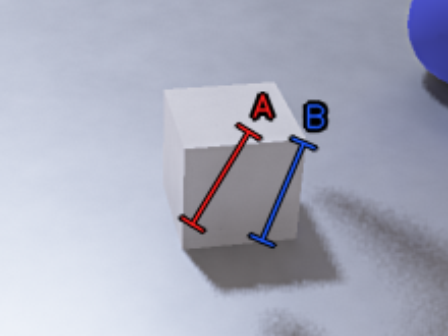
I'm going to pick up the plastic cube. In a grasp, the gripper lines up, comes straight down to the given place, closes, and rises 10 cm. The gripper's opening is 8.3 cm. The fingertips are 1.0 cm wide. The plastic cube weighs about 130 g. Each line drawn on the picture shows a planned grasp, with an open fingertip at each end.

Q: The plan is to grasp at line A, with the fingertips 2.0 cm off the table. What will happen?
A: It's held firmly, and lifts cleanly.
